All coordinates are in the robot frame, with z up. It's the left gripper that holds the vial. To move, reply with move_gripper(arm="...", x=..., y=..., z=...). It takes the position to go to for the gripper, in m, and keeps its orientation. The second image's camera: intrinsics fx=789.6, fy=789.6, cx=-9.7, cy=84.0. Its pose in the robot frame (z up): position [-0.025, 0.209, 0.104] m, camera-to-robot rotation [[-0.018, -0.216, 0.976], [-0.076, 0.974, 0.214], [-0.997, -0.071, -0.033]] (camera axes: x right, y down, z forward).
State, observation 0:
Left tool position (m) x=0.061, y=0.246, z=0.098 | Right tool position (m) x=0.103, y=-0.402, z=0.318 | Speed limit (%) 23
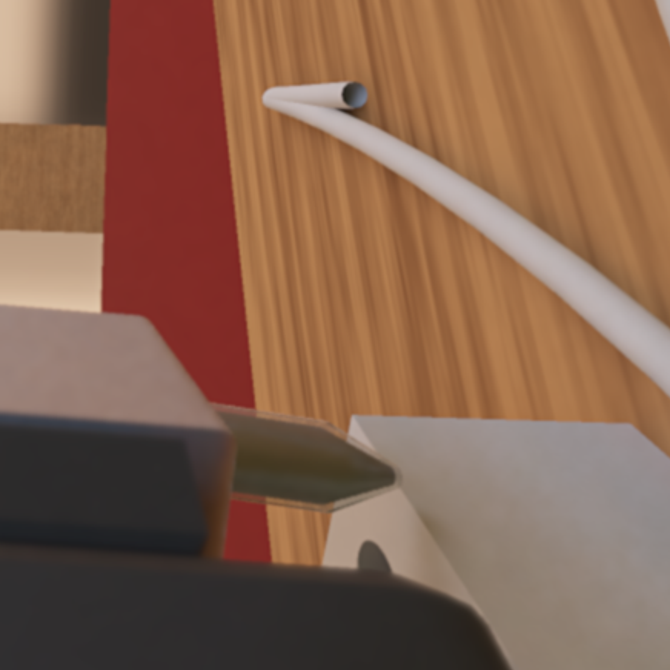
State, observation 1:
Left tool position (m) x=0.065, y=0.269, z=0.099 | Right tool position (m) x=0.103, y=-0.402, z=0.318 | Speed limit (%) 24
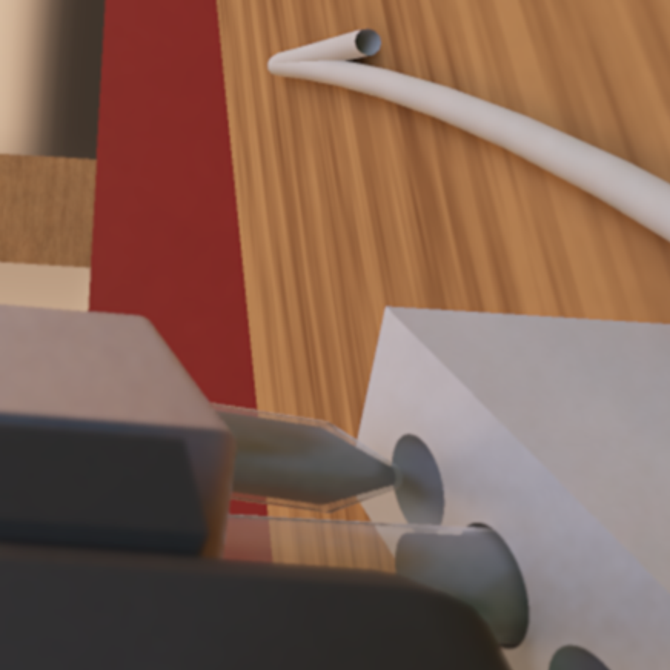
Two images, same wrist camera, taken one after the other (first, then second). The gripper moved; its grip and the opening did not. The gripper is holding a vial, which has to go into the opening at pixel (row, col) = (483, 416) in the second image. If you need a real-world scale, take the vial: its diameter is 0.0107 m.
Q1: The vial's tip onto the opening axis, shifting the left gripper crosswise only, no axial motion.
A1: move_gripper(arm="left", x=0.065, y=0.270, z=0.099)
